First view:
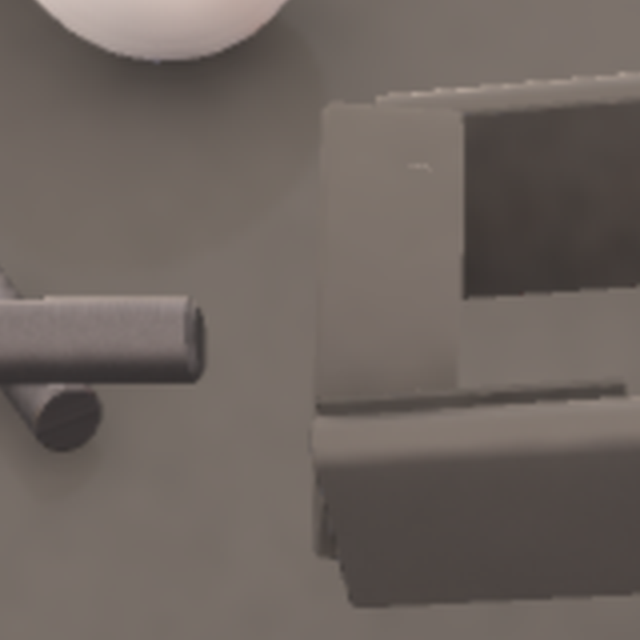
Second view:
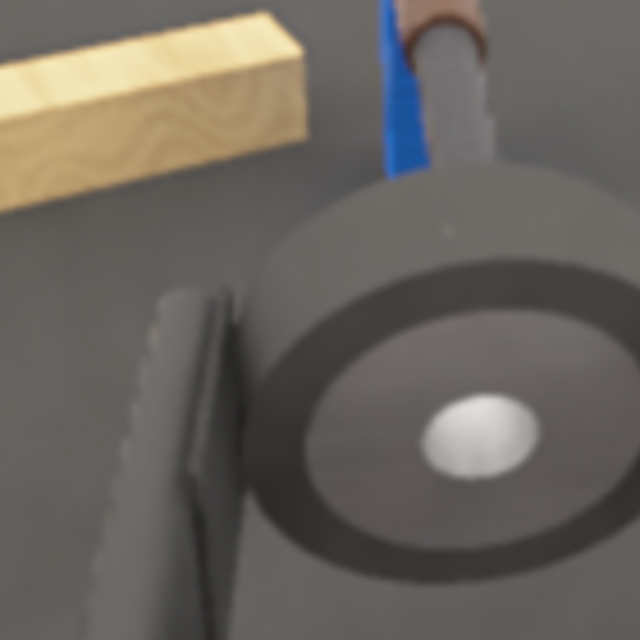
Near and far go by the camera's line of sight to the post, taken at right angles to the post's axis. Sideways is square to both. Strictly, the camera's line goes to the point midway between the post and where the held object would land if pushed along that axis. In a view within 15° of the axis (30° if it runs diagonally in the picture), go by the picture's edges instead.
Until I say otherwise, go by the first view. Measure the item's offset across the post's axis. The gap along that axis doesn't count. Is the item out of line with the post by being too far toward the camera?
Yes
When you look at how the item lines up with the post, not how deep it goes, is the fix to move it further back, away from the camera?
Yes
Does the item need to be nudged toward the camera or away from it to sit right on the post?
Away from it
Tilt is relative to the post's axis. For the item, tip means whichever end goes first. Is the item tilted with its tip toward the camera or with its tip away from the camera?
It's tilted 7° with its tip toward the camera.
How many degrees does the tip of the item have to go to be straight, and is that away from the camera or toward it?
7°, away from the camera
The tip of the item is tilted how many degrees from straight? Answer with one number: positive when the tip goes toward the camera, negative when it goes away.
+7°
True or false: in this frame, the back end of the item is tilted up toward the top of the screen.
False
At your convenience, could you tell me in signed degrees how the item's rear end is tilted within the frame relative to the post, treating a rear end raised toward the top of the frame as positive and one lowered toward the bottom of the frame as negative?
-4°
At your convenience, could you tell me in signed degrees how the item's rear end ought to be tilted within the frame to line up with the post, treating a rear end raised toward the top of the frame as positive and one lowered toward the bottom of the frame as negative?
+4°
